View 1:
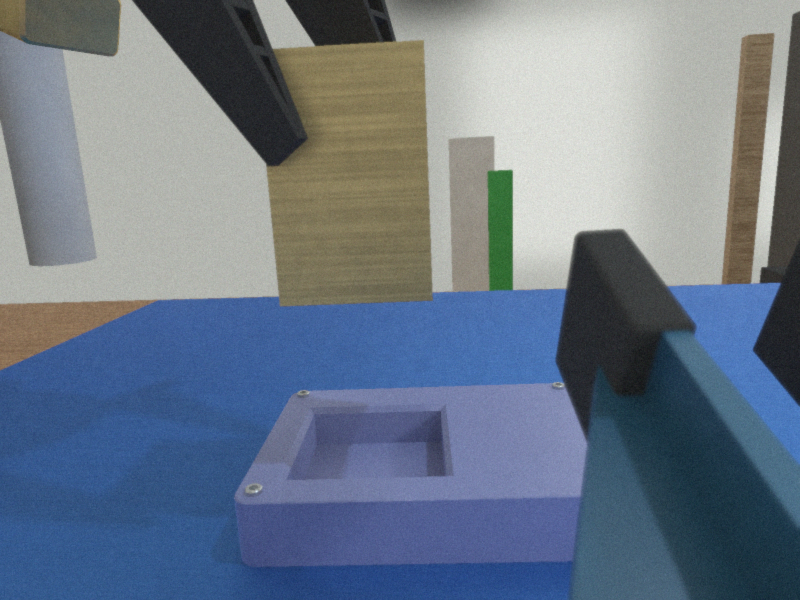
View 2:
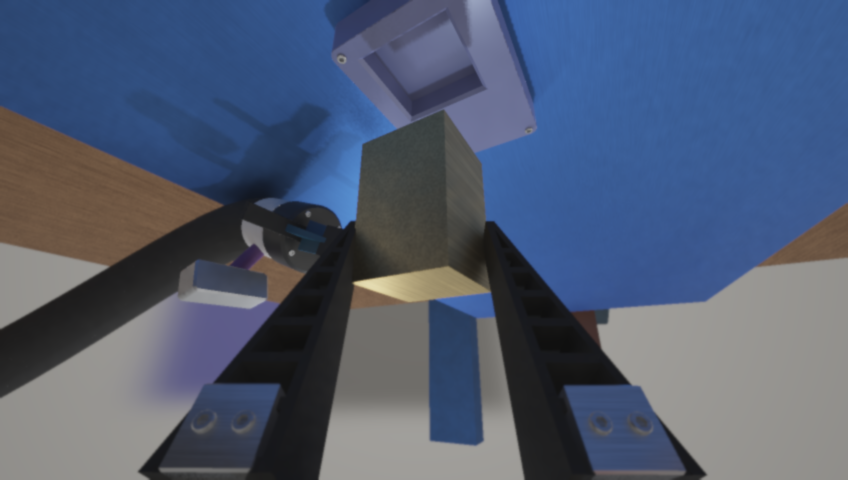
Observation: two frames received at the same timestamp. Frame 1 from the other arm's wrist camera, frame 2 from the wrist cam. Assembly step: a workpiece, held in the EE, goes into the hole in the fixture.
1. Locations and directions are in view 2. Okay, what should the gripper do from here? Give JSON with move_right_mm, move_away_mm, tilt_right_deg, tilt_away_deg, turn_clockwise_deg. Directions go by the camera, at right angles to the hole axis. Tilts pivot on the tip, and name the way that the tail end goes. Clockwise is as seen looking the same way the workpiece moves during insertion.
{"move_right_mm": 0.6, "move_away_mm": -0.8, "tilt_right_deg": 0, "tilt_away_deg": 0, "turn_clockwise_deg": 0}
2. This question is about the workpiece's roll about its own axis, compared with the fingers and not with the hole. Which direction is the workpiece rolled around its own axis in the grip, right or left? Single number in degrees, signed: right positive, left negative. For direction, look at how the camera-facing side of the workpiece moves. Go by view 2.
-30
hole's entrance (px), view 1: [371, 437]
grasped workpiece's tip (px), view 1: [363, 288]
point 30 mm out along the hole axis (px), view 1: [366, 352]
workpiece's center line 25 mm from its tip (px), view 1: [358, 208]
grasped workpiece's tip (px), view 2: [424, 153]
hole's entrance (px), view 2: [425, 75]
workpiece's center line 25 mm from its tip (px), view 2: [424, 198]
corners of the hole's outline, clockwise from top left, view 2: [362, 61], [445, 12], [483, 88], [411, 119]
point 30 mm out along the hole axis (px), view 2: [425, 117]
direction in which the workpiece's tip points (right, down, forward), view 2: [0.00, -0.93, 0.37]
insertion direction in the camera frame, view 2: [0.00, -0.93, 0.37]
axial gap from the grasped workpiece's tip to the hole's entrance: 51.9 mm
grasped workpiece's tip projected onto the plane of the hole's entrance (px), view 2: [424, 76]
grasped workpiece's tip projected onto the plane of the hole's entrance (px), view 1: [372, 438]
